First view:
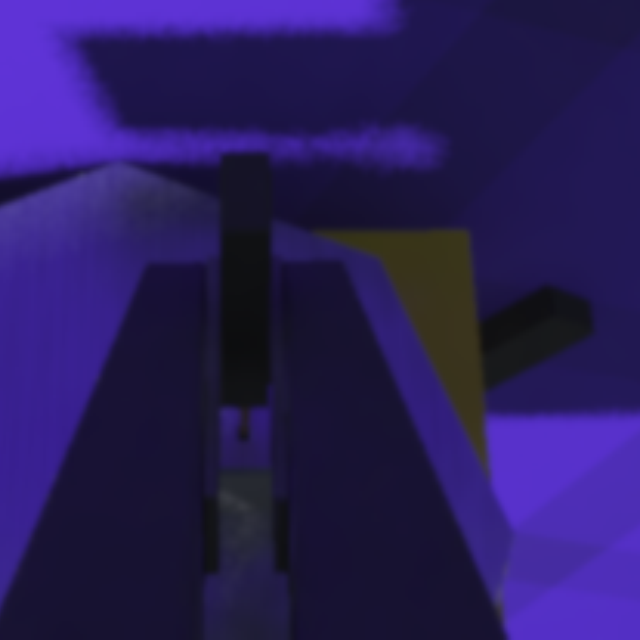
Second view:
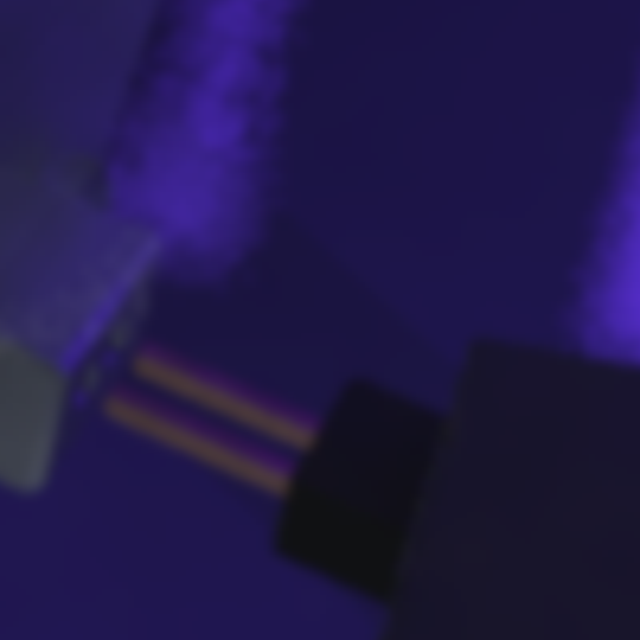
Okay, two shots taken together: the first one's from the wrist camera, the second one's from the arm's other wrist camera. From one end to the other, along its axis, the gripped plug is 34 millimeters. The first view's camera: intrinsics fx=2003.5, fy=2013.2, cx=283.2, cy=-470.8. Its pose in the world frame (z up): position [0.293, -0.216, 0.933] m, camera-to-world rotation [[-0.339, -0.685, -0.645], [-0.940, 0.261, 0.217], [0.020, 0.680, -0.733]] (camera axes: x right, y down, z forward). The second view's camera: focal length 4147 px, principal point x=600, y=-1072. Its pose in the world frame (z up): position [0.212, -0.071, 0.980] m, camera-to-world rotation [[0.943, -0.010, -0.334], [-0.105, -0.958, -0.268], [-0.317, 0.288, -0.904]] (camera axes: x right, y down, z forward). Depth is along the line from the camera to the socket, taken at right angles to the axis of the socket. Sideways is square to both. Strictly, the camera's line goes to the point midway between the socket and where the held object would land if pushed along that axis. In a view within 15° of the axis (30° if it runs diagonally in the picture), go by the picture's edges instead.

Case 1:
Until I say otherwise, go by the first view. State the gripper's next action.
It's lined up and straight, so slide it straight in.
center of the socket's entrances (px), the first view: x=244, y=417
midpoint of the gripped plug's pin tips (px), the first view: x=244, y=412
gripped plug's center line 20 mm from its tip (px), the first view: x=245, y=292
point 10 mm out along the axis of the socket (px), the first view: x=244, y=360
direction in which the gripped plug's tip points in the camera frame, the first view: [-0.02, 0.73, 0.68]
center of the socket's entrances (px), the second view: x=101, y=364
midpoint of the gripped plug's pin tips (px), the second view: x=125, y=377
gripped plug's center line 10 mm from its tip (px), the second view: x=373, y=489
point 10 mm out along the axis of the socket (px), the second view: x=349, y=475
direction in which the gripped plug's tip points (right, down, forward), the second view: [-0.92, -0.33, 0.22]
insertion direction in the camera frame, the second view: [-0.92, -0.33, 0.22]
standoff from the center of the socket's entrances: 1.0 mm
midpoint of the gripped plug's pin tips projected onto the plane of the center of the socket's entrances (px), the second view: x=100, y=366
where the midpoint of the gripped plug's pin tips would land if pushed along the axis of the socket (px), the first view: x=244, y=418
